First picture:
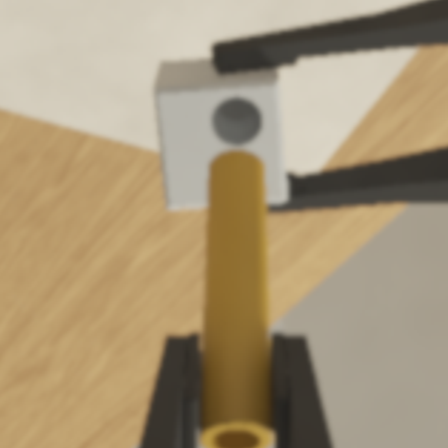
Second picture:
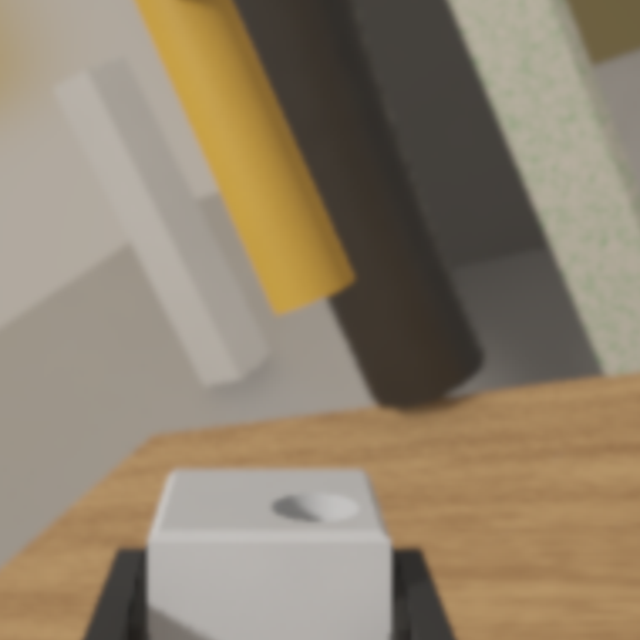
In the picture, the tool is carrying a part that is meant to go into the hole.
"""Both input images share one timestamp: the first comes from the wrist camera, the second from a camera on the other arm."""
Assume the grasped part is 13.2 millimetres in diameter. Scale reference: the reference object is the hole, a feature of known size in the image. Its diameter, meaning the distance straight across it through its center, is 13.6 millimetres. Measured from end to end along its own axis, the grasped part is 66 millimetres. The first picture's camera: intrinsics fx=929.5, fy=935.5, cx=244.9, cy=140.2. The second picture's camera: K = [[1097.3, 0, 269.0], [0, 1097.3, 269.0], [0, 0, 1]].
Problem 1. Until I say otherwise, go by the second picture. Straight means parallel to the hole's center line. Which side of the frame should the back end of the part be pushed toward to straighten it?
Right

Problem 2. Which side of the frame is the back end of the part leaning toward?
Left
